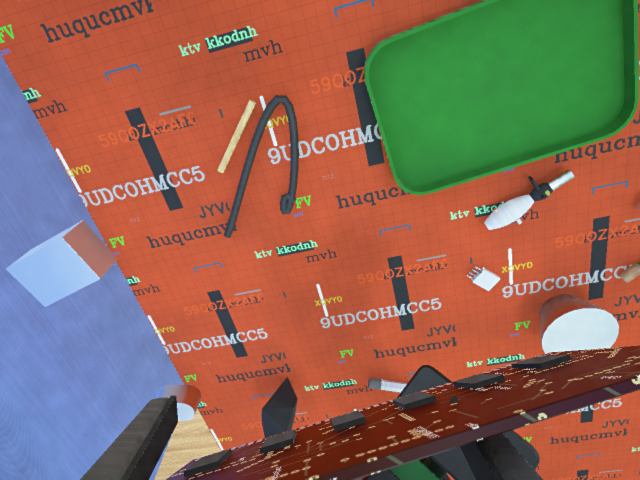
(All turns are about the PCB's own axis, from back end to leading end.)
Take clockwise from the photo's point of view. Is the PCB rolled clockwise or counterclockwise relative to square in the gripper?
counterclockwise
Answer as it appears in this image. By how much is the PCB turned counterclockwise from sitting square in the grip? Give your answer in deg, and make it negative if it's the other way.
16
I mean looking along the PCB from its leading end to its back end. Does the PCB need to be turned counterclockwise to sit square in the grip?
yes
